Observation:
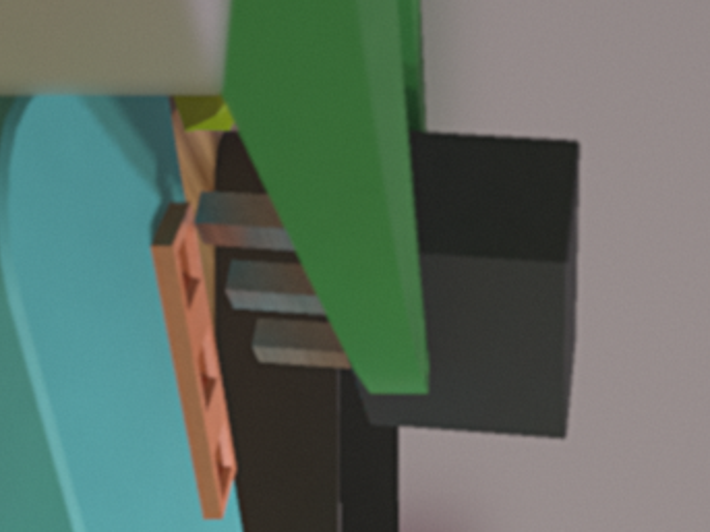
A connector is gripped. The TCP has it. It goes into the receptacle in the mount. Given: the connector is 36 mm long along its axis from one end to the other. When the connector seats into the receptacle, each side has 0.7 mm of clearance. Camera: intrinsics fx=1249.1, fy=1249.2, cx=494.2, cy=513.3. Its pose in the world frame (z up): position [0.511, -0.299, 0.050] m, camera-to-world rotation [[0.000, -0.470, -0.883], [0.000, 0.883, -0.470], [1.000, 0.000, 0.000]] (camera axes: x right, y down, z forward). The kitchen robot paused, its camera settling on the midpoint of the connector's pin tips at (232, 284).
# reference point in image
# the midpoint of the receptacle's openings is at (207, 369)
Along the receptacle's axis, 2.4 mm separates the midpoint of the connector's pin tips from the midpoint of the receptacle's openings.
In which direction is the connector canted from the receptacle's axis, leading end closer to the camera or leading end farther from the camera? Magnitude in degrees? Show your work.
If it were straight, the connector would be seen about 78° from end-on
It's seen about 73° from end-on
Its back end leans 78 - 73 = 5° closer to the camera, so its leading end points farther from the camera
Final answer: Farther, 5°
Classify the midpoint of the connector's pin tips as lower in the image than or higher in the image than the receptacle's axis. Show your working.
Leading end at (232, 284), receptacle at (207, 369)
Gap along the axis ≈ 2.4 mm
Pushed straight in, it lands at (209, 284)
Its miss has a component of 85.3 px up in the image
Scale that way ≈ 9.68 px/mm
Offset = 85.3 / 9.68 = 8.8 mm
Final answer: Higher
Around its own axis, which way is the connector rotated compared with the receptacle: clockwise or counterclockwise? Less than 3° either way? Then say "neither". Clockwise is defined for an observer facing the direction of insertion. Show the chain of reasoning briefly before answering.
Across its leading end, its midline runs from (229, 299) to (235, 269)
Matched to the receptacle, that would run from (227, 292) to (237, 275)
So it's rolled about 29° counterclockwise
Final answer: Counterclockwise
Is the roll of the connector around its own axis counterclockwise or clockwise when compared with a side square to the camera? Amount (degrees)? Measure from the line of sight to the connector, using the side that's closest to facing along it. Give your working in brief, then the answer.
Across its leading end, its midline runs from (229, 299) to (235, 269)
Square to the camera, that would run from (232, 301) to (233, 266)
So it's rolled about 30° clockwise
Final answer: Clockwise, 30°
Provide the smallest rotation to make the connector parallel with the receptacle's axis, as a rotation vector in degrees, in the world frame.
[6, -2, 0]
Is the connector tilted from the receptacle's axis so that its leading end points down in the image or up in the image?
Up
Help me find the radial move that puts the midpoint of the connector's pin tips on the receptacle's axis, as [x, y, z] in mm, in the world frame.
[-3.4, 8.4, 0.0]
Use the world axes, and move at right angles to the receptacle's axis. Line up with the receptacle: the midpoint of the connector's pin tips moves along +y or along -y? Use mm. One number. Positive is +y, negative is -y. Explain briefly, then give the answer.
Move down in the image ≈ 8.8 mm, along [-0.60, 0.80, 0.00]
Move farther from the camera ≈ -2.3 mm, along [-0.80, -0.60, 0.00]
y: 8.8 × 0.8 + -2.3 × -0.6 = 8.4 mm
Final answer: 8.4
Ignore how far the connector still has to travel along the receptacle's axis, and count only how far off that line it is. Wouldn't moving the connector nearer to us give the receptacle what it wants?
Yes
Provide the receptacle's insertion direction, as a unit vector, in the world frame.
[0.00, 0.00, -1.00]
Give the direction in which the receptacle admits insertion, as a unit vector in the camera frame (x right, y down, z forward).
[-1.00, 0.00, 0.00]
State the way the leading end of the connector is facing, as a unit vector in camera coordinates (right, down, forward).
[-0.99, -0.08, 0.08]
